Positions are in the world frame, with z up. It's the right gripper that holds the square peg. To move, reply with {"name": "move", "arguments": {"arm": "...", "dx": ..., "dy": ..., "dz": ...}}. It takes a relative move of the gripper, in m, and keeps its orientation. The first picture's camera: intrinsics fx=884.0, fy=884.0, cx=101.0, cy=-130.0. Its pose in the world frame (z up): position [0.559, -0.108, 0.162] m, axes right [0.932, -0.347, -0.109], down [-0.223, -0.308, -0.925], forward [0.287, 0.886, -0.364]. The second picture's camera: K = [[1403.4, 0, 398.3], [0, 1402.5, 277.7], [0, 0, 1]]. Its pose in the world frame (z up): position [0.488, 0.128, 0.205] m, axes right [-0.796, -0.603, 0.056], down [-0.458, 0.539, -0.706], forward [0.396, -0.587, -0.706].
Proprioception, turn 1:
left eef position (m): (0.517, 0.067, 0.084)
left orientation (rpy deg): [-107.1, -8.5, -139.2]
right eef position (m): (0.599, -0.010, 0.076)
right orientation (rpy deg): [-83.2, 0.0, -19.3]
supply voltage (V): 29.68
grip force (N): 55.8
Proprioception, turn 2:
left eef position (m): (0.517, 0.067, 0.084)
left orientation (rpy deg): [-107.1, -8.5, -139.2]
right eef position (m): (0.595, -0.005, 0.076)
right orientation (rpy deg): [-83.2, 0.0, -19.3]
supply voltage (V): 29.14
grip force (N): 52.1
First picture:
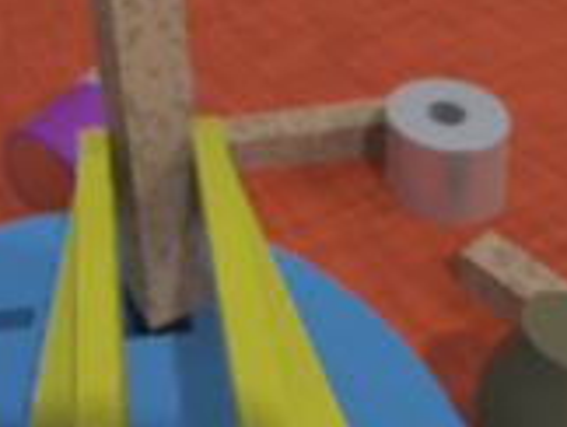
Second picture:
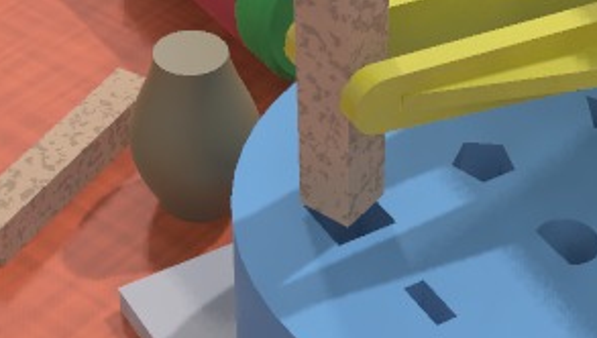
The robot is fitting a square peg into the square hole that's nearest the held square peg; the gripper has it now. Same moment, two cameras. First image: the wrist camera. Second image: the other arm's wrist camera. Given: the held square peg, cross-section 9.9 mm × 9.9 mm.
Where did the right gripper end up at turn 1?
(0.599, -0.010, 0.076)
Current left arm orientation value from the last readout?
[-107.1, -8.5, -139.2]
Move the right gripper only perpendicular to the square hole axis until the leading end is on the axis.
{"name": "move", "arguments": {"arm": "right", "dx": -0.002, "dy": 0.001, "dz": 0.000}}
